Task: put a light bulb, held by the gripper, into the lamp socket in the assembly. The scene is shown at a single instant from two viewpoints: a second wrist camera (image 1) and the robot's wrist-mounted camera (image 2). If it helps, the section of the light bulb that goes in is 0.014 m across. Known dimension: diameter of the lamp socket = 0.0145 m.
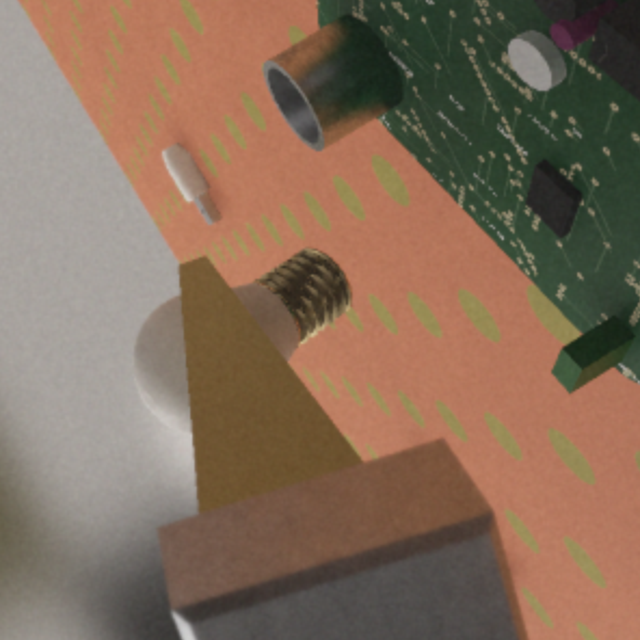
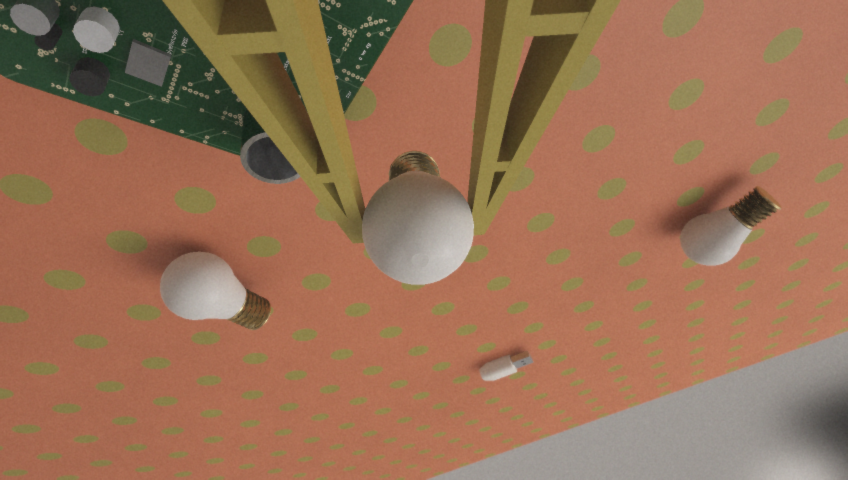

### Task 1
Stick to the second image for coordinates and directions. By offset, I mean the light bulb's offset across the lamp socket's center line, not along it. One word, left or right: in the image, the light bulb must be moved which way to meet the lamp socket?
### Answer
left
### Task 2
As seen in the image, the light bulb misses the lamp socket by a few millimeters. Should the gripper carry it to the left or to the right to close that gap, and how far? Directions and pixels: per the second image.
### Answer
To the left, 35.7 mm
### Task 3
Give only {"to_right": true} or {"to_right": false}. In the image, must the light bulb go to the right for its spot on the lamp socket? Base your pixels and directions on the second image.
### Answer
{"to_right": false}
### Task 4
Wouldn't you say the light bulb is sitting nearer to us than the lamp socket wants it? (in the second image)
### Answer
No
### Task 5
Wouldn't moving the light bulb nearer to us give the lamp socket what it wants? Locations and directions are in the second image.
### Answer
Yes
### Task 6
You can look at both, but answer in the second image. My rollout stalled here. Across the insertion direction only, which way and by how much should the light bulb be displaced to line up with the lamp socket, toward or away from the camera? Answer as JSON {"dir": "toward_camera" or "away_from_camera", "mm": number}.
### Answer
{"dir": "toward_camera", "mm": 5.7}
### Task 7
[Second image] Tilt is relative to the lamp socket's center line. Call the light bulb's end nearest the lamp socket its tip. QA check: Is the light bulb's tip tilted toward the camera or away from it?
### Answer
The tip is tilted 18.1° away from the camera.
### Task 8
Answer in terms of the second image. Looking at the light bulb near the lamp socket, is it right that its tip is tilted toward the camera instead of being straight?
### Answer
No
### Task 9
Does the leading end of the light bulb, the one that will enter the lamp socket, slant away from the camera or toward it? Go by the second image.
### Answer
away
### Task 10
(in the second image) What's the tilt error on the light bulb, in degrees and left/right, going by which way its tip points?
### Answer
8.8° right
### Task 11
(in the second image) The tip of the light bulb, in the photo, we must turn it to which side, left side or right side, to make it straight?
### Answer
left
